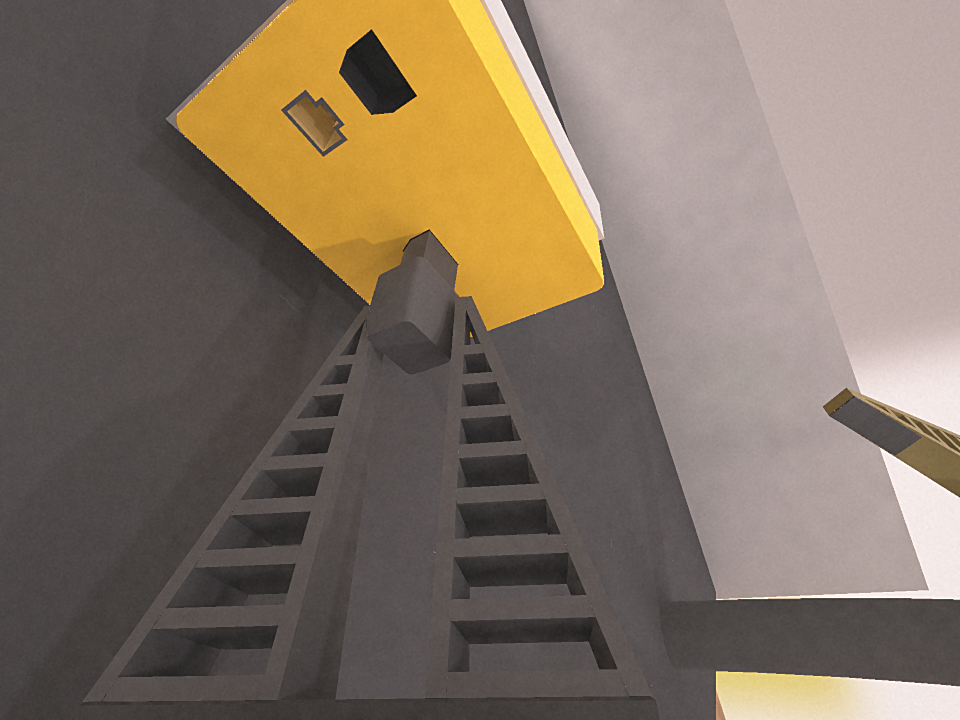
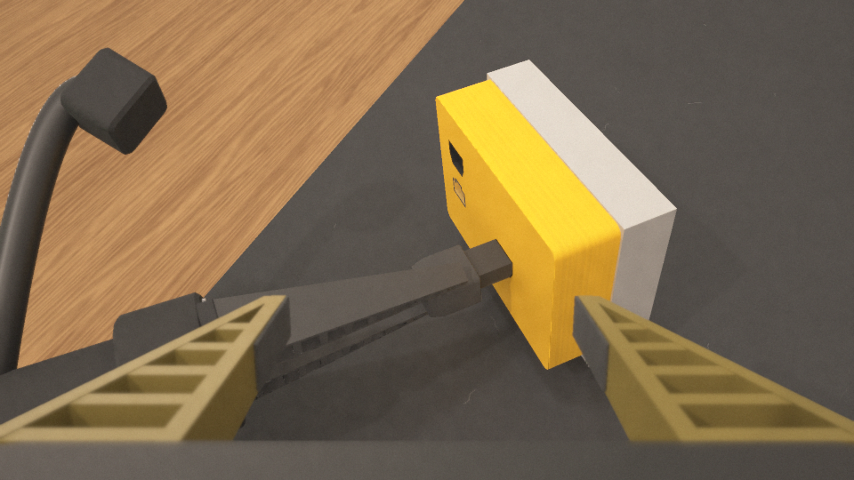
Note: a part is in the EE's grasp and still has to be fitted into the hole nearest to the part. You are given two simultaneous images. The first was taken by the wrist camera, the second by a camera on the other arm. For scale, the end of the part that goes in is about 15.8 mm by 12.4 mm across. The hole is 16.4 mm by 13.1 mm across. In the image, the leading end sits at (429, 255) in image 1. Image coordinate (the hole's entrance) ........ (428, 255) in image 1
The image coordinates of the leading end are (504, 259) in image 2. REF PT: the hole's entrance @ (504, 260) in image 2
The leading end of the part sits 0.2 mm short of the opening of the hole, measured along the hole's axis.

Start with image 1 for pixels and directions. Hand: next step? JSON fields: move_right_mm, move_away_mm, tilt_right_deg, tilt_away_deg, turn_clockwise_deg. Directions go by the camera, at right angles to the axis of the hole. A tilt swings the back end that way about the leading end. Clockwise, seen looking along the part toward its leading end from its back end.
{"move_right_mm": -0.1, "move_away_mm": 0.2, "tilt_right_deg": 0, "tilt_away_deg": 0, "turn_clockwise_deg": 0}
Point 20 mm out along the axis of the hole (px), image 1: (419, 298)
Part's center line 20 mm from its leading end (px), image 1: (420, 298)
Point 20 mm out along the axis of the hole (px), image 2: (463, 275)
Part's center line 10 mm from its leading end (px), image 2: (483, 267)
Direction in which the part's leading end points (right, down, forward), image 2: [0.92, -0.34, 0.20]
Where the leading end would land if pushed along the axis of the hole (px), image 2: (504, 259)
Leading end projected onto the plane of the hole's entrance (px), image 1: (429, 255)
